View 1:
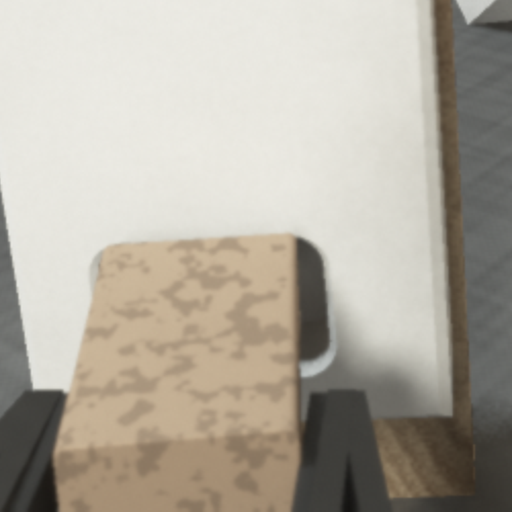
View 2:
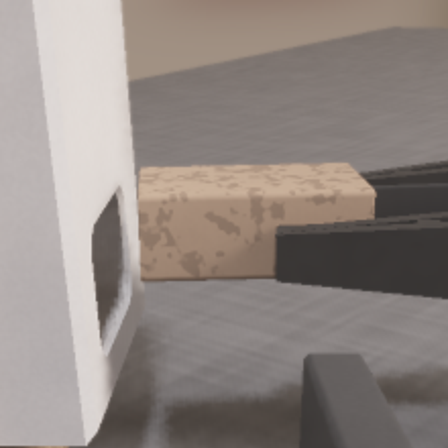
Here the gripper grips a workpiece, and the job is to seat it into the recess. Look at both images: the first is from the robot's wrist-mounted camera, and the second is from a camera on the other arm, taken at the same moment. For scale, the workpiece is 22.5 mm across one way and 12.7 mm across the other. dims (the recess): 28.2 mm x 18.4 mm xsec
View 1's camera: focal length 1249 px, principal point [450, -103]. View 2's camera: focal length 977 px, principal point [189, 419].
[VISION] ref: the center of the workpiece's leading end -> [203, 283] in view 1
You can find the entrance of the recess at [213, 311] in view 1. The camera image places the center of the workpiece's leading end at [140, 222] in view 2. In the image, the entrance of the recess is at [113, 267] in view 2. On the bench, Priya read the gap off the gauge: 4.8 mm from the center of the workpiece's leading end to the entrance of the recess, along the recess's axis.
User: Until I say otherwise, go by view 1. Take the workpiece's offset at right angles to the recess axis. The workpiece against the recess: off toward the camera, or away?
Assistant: toward the camera
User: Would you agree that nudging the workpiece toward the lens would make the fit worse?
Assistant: Yes
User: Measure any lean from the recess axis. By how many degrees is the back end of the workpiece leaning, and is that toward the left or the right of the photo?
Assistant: 7°, toward the right.
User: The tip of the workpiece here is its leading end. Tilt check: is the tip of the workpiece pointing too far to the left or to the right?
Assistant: left
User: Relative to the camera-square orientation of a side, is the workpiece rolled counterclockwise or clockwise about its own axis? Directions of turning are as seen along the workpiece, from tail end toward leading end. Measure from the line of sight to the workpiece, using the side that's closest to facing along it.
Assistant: Counterclockwise
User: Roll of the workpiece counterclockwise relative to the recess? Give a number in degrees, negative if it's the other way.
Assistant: -3
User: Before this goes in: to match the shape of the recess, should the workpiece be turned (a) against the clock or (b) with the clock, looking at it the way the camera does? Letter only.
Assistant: a
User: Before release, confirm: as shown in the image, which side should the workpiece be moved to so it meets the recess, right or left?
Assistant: Right
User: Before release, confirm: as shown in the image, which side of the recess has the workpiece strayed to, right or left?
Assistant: Left
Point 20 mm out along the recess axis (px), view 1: [180, 419]
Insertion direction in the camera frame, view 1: [0.00, -0.27, 0.96]
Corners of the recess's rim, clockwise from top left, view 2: [122, 186], [131, 292], [103, 358], [90, 236]
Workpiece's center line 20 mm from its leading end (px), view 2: [271, 219]
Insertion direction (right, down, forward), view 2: [-0.99, 0.01, 0.11]
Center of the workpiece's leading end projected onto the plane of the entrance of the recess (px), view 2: [109, 223]
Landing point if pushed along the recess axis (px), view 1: [210, 261]
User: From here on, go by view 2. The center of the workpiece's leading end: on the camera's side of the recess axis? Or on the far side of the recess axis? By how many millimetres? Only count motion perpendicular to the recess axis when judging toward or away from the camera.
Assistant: 2 mm to the camera's side
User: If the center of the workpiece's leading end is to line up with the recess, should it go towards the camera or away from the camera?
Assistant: Away
